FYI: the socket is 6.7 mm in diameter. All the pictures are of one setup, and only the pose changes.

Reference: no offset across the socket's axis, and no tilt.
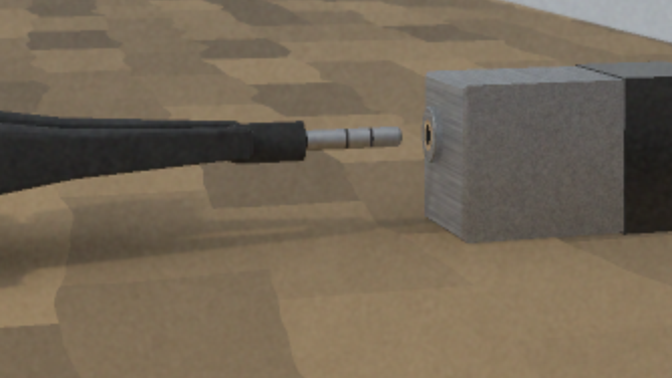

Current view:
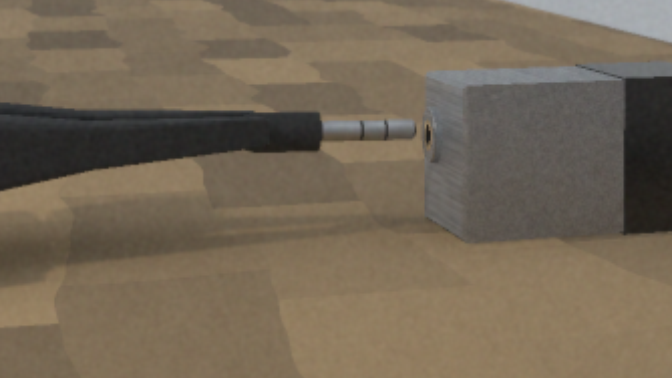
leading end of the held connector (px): [414, 129]
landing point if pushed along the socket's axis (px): [426, 129]

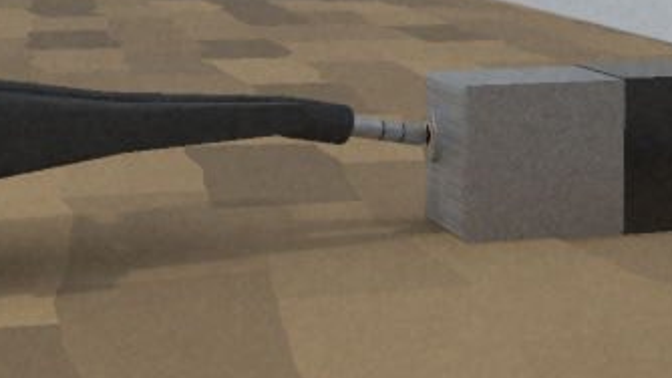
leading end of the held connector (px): [423, 136]
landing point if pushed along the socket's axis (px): [426, 136]

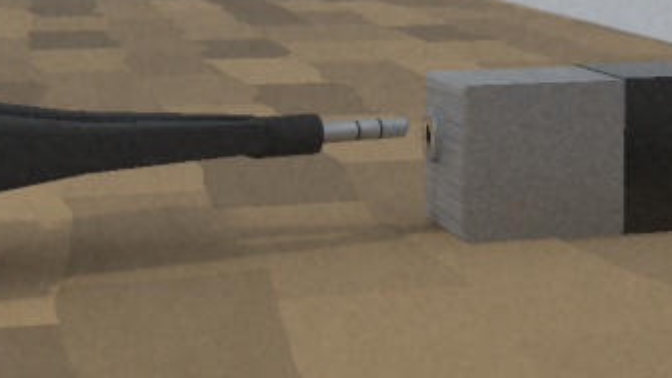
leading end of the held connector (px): [404, 126]
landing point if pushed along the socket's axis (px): [431, 125]

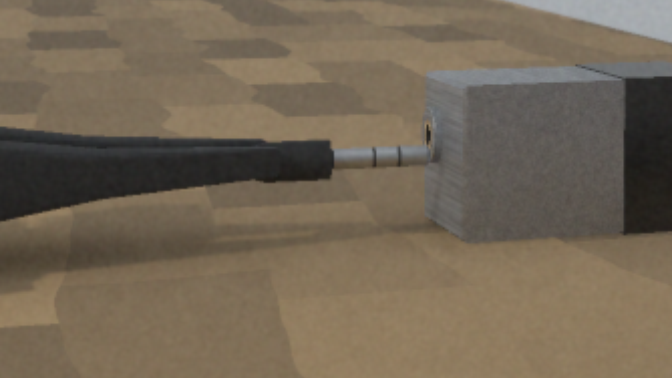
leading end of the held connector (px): [429, 155]
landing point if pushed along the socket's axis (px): [435, 154]

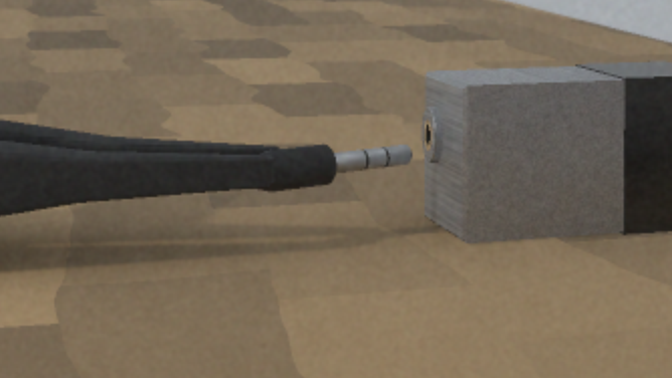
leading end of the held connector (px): [408, 154]
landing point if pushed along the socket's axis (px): [428, 153]

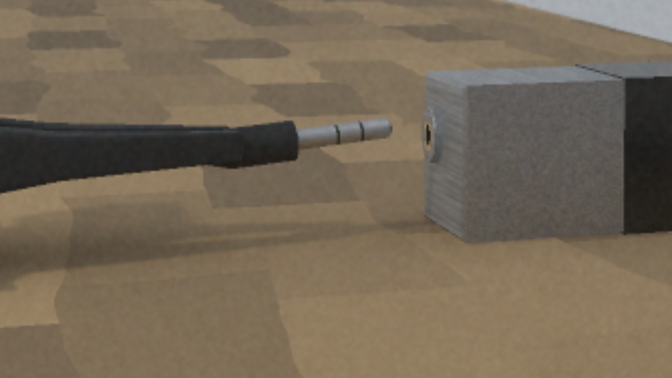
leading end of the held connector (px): [389, 127]
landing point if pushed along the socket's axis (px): [429, 125]

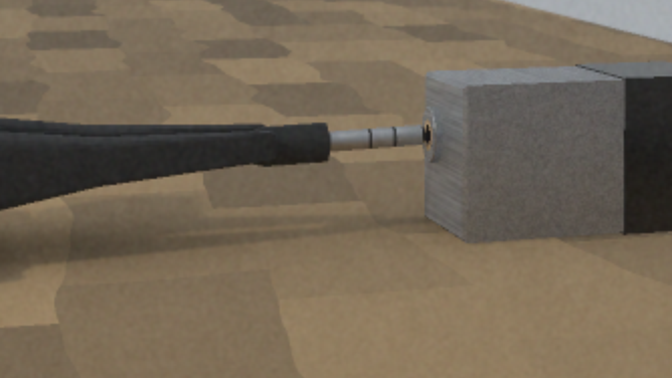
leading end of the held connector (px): [424, 134]
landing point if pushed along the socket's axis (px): [426, 134]
